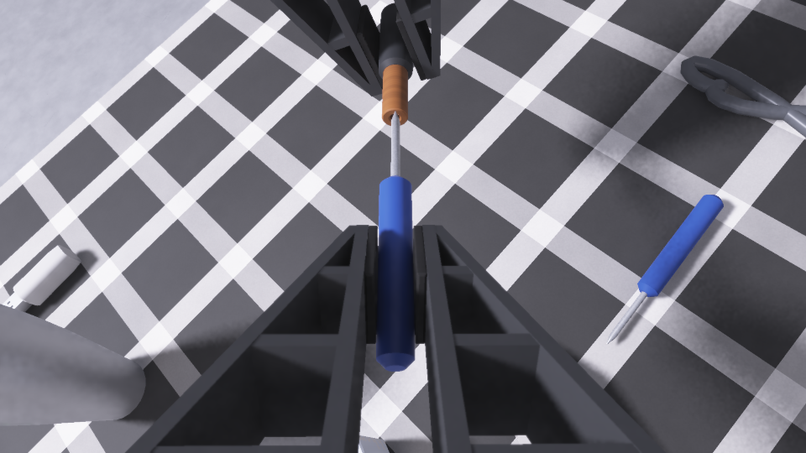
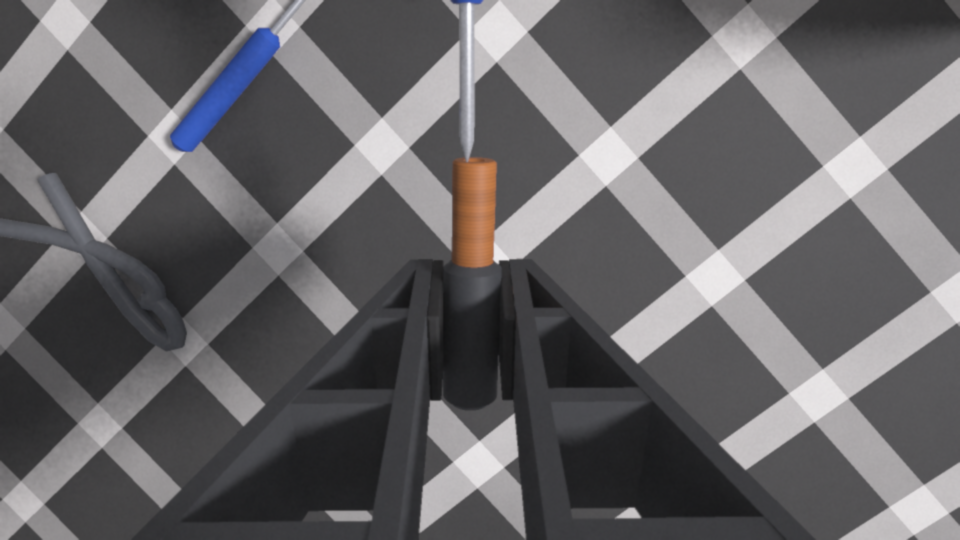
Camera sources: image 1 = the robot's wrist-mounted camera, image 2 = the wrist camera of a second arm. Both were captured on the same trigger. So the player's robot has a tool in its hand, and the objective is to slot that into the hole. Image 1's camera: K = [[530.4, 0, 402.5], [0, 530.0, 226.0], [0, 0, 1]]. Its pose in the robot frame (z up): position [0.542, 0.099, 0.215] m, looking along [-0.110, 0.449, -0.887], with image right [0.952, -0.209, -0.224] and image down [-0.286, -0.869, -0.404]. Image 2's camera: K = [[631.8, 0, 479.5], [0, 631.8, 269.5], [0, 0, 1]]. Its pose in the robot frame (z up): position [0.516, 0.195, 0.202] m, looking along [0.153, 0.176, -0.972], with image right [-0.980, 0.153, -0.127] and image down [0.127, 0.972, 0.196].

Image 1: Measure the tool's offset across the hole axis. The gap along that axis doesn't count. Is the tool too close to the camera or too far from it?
Too close
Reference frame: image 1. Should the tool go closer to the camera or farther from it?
Farther
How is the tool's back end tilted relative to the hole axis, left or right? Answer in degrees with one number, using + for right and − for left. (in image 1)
+1
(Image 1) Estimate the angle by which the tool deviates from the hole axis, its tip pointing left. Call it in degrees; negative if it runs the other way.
+1
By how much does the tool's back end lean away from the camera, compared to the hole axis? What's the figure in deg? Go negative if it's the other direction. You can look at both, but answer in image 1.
-1
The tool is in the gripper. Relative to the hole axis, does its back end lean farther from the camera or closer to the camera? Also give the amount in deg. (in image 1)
Closer, 1°
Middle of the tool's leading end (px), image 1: [395, 111]
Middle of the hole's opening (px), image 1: [394, 118]
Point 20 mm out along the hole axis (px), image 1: [394, 173]
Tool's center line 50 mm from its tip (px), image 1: [395, 265]
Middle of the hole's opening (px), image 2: [474, 160]
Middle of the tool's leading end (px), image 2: [467, 161]
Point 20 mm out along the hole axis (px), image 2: [476, 38]
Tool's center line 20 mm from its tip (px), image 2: [466, 36]
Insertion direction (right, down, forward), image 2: [-0.02, 0.95, 0.32]
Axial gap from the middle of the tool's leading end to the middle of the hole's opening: 0.2 mm
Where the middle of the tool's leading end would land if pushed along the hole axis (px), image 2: [467, 162]
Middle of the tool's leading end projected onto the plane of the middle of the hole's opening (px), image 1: [395, 111]
